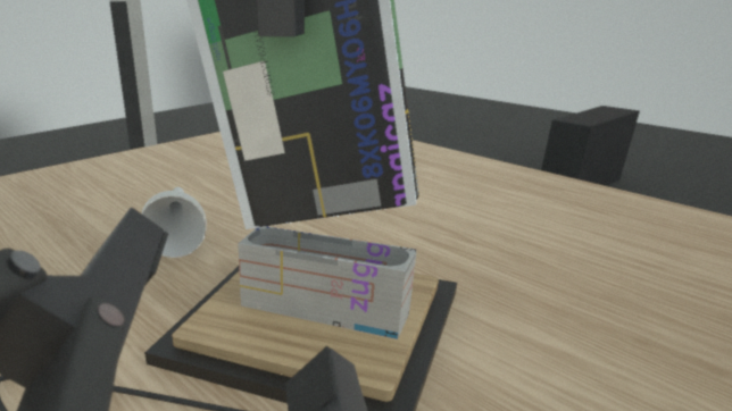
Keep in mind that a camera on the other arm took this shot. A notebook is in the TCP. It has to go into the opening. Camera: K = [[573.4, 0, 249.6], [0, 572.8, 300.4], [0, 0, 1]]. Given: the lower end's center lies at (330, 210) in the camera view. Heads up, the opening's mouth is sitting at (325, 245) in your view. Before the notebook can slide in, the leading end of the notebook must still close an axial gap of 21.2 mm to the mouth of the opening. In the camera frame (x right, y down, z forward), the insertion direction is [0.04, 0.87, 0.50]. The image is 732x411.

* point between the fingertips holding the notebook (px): (297, 31)
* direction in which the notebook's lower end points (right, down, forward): [0.24, 0.89, 0.39]
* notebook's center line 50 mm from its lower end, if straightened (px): (334, 103)
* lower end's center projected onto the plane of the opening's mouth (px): (329, 250)
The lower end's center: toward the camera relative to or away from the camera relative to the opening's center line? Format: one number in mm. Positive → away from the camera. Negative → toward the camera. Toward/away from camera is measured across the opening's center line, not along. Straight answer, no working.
-6.1
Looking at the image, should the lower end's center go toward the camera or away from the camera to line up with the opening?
away
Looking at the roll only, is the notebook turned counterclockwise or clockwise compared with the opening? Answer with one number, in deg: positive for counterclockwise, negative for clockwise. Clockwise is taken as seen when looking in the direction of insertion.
+9
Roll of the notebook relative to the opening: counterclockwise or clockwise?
counterclockwise
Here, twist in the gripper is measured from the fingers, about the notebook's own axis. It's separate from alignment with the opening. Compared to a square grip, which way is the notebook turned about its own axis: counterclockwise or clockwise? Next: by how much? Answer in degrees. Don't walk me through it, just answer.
counterclockwise, 9°
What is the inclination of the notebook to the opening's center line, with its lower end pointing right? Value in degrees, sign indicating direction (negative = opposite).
+13
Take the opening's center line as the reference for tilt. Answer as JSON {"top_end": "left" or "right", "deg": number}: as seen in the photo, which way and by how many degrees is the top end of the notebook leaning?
{"top_end": "left", "deg": 13}
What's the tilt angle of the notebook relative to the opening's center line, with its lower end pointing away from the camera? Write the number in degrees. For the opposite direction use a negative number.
-5
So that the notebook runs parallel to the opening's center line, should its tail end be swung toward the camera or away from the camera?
toward
